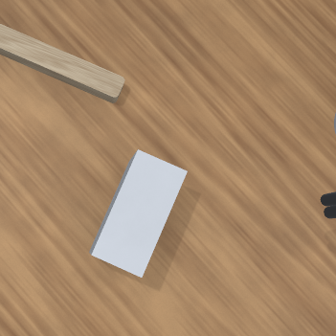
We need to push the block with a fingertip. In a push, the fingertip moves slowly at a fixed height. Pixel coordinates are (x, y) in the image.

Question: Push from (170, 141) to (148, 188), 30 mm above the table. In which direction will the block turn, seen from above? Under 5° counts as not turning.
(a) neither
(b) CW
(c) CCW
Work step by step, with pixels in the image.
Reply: In the image, it goes mostly down.
The center of mass is at (135, 214).
The push's line passes through the center of mass.
Pushing down, through the center of mass, slides it with almost no turn.
Answer: a
